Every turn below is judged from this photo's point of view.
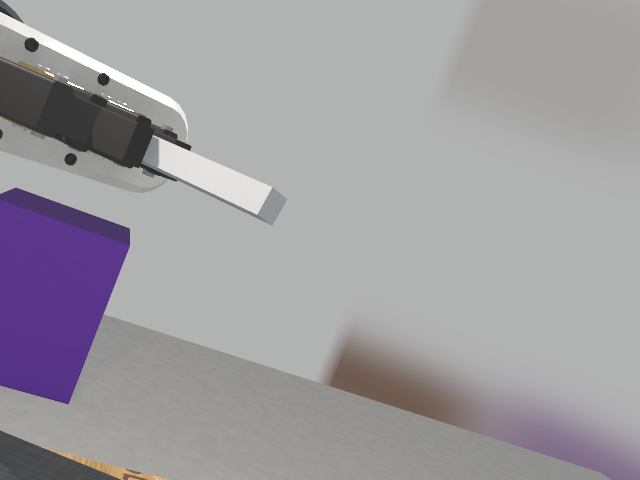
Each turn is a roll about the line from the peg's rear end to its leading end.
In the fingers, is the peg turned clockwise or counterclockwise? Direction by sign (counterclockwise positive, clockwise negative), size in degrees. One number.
-10
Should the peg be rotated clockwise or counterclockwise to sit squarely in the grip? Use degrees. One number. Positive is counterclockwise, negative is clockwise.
10
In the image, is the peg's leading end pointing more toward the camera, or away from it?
toward
